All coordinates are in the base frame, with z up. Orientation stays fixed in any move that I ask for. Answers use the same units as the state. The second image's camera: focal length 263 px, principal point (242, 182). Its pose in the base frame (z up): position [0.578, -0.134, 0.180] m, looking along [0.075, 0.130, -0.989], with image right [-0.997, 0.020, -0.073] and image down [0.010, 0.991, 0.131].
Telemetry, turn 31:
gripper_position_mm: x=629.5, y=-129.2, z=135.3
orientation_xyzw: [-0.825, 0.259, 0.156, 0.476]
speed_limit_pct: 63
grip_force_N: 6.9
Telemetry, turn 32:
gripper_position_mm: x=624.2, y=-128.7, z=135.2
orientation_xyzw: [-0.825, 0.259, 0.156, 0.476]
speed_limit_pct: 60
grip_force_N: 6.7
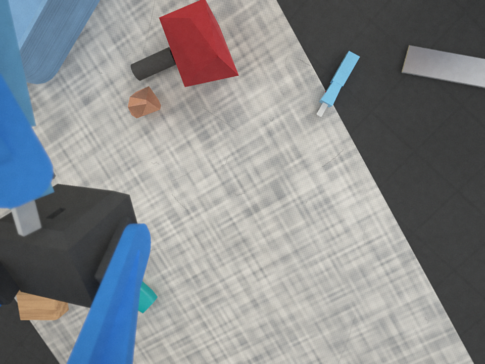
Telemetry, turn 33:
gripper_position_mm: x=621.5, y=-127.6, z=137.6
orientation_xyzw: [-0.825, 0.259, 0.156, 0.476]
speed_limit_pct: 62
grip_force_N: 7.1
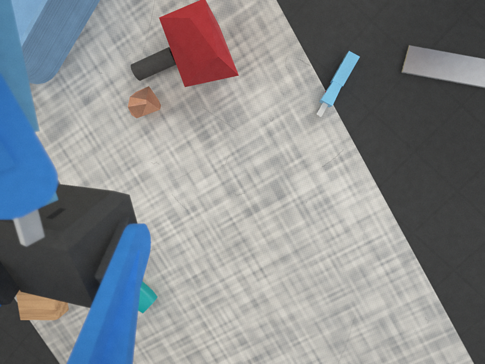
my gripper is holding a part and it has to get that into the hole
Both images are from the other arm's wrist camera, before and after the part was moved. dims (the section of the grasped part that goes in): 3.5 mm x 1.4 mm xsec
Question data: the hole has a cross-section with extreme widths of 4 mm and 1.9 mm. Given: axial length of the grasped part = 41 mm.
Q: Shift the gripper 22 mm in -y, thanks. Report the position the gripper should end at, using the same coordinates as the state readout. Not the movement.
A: x=621.5, y=-149.6, z=137.6
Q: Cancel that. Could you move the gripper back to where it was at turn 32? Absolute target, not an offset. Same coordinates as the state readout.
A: x=624.2, y=-128.7, z=135.2
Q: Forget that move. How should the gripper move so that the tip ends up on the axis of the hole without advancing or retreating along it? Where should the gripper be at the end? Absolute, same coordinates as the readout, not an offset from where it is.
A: x=623.8, y=-131.4, z=128.7
